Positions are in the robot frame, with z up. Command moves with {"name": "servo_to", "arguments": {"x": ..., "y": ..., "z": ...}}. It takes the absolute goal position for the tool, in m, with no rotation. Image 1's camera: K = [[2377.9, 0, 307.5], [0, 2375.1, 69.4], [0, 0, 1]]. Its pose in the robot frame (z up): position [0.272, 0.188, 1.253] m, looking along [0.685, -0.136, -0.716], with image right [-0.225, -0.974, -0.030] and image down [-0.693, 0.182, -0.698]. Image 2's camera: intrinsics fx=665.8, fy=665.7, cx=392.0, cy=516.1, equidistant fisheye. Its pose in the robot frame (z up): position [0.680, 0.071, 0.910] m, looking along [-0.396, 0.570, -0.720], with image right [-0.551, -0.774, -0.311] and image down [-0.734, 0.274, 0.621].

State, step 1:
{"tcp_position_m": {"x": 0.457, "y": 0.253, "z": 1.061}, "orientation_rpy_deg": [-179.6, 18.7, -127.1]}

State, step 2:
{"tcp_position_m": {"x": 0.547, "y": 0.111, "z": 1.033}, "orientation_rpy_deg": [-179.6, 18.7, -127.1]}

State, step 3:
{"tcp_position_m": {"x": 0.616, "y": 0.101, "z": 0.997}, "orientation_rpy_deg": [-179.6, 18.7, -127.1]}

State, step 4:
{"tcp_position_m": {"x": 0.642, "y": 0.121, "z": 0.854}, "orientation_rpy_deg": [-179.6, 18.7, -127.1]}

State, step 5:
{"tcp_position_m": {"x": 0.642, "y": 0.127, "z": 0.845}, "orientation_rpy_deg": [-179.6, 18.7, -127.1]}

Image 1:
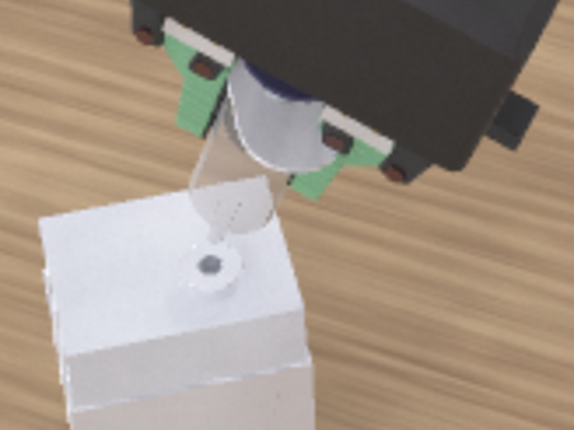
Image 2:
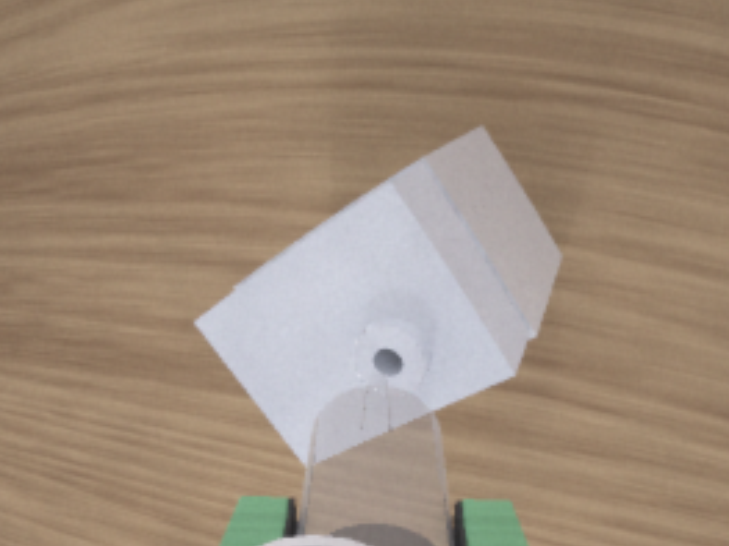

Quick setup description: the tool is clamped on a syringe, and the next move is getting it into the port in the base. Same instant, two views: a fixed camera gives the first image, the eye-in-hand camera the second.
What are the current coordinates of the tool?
{"x": 0.642, "y": 0.127, "z": 0.845}
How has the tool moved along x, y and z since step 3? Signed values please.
{"x": 0.026, "y": 0.026, "z": -0.152}
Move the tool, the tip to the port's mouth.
{"name": "servo_to", "arguments": {"x": 0.642, "y": 0.129, "z": 0.835}}
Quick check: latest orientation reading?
[-179.6, 18.7, -127.1]
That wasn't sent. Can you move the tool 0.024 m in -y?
{"name": "servo_to", "arguments": {"x": 0.642, "y": 0.103, "z": 0.845}}
